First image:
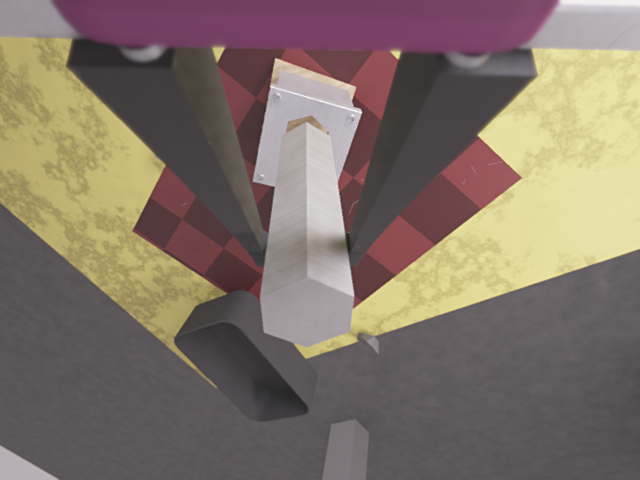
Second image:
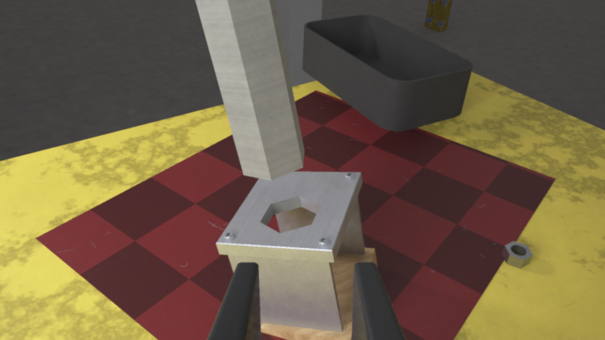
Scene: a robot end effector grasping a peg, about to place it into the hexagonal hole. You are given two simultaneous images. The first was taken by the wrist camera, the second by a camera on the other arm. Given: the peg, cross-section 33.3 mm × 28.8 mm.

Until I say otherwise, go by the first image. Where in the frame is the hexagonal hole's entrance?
[305, 138]

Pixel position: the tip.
[306, 149]

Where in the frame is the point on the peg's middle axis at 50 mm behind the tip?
[306, 189]

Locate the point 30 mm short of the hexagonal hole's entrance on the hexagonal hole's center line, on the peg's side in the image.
[305, 156]

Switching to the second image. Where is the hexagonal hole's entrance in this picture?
[290, 213]

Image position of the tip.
[274, 162]

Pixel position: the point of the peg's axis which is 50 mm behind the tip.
[251, 64]

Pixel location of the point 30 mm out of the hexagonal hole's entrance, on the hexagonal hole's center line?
[279, 166]

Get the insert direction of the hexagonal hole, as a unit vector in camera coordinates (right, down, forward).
[0.17, 0.84, 0.51]

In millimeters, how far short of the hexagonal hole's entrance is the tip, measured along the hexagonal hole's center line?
36.5 mm

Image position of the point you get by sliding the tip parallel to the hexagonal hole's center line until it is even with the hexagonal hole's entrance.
[288, 222]

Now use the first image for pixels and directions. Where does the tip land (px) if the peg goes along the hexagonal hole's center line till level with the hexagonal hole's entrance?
[306, 128]

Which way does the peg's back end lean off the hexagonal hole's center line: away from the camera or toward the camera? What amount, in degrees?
0 degrees

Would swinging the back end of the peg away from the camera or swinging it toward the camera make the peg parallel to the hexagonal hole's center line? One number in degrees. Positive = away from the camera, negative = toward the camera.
0

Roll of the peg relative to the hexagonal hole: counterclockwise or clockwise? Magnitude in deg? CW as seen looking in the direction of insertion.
Counterclockwise, 15 degrees

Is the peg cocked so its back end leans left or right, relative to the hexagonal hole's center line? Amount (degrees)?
0 degrees

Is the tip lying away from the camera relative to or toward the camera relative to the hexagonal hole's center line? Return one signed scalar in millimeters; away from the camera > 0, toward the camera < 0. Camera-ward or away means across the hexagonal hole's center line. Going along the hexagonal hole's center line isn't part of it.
-7.3

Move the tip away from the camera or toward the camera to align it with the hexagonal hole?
Away
